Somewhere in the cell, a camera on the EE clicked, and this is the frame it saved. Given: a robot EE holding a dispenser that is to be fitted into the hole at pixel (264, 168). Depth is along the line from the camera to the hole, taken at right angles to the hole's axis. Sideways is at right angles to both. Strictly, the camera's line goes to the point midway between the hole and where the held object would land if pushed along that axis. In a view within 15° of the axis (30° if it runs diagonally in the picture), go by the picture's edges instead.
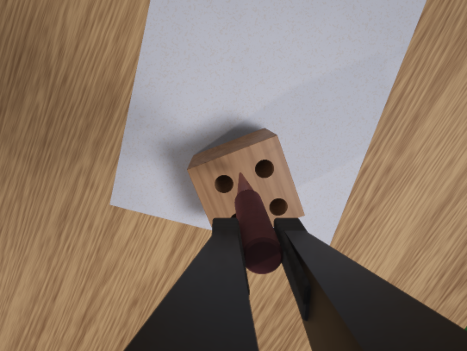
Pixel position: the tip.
[240, 174]
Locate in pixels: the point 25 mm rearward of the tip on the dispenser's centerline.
[243, 185]
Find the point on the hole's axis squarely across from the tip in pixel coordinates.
[267, 172]
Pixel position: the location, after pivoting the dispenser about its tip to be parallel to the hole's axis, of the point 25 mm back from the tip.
[243, 185]
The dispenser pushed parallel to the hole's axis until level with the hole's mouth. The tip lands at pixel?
[239, 170]
